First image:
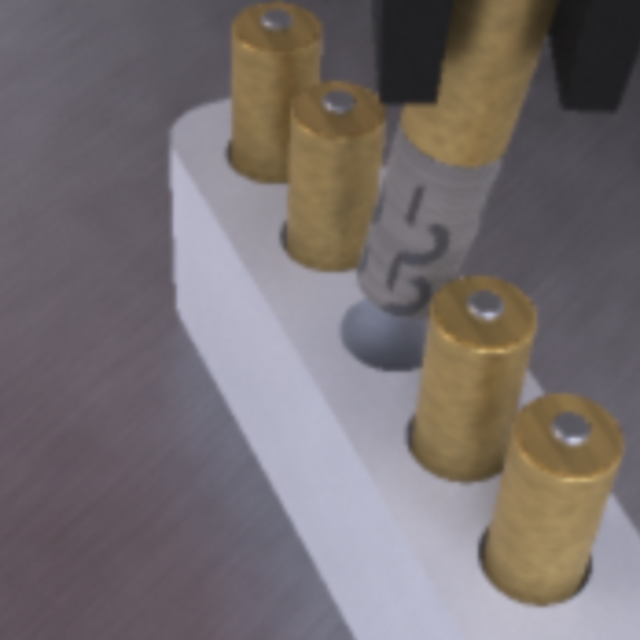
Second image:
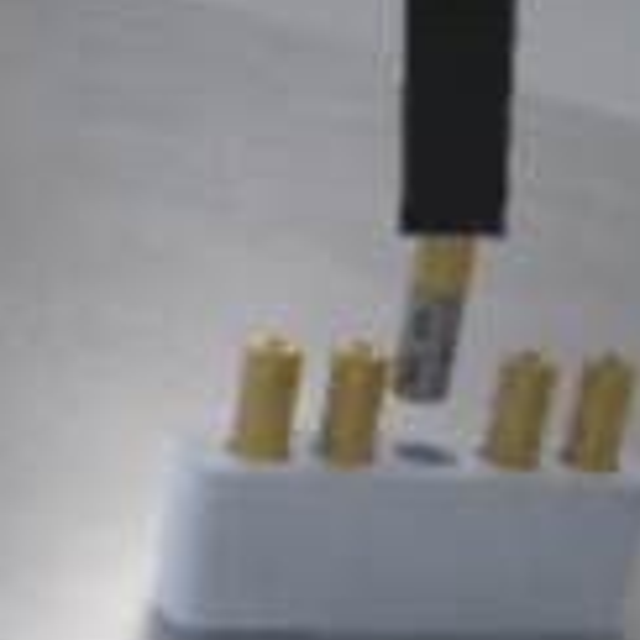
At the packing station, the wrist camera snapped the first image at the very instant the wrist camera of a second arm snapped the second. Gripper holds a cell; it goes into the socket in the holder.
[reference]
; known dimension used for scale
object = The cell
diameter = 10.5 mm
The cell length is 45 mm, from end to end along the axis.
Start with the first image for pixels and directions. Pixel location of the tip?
(404, 284)

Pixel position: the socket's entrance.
(392, 332)

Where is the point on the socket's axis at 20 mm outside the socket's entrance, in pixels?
(407, 202)

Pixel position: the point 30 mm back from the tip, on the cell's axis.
(474, 66)

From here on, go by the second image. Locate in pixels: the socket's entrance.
(427, 455)

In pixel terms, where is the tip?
(418, 392)

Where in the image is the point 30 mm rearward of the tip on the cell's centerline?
(447, 240)

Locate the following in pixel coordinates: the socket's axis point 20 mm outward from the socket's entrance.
(448, 353)

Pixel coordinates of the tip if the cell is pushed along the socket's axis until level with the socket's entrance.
(406, 451)

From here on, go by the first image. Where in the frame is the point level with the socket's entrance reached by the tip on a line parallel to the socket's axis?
(395, 358)

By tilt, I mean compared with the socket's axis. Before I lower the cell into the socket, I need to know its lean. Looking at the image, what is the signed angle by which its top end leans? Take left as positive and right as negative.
-8°

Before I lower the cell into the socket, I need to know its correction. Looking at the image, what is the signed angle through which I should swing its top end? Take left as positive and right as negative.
8°

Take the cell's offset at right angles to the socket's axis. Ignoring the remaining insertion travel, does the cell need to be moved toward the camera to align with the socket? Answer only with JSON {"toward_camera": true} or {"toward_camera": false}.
{"toward_camera": false}

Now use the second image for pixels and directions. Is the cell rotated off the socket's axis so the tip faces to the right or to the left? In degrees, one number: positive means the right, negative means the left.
0

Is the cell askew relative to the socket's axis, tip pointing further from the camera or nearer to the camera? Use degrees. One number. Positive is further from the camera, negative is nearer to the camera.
8

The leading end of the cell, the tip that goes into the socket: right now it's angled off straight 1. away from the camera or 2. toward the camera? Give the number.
1
